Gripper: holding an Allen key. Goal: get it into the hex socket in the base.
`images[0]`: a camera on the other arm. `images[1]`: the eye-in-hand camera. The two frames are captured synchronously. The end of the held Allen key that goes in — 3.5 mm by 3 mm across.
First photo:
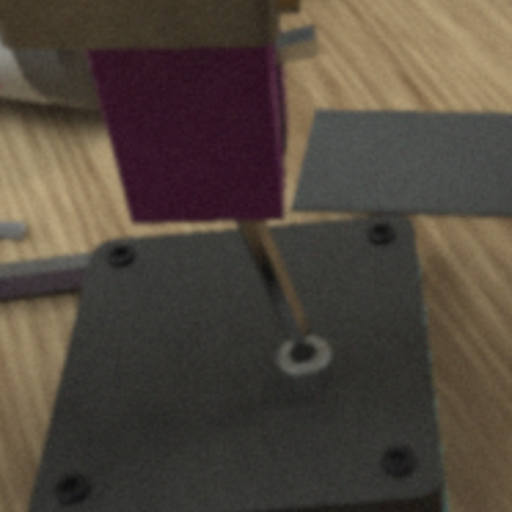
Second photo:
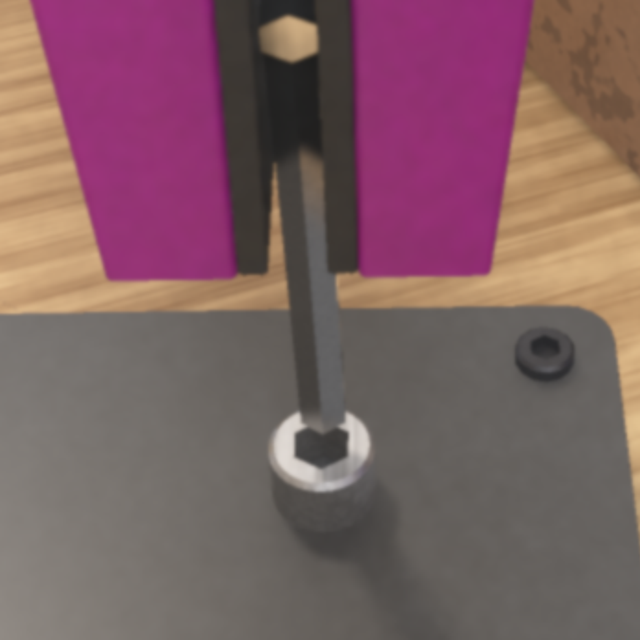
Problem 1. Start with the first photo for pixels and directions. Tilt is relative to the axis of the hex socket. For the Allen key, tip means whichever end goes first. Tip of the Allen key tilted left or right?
Right

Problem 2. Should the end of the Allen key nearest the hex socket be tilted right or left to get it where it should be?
left

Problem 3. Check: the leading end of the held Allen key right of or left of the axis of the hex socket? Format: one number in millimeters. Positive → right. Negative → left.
-0.1
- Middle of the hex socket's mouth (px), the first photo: [303, 352]
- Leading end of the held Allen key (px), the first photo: [299, 336]
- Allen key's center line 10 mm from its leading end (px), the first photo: [276, 282]
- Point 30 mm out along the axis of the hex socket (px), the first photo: [269, 171]
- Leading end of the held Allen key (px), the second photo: [323, 413]
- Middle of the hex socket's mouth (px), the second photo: [321, 444]
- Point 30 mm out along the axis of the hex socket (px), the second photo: [302, 123]
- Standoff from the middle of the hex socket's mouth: 3.5 mm
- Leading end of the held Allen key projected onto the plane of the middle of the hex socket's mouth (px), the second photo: [325, 444]
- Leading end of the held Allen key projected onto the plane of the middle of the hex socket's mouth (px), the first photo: [303, 354]

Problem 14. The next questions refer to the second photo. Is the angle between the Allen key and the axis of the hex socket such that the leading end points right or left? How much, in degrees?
0.7 degrees right

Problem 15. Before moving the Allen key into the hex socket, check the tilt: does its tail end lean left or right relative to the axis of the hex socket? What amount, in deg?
0.7 degrees left
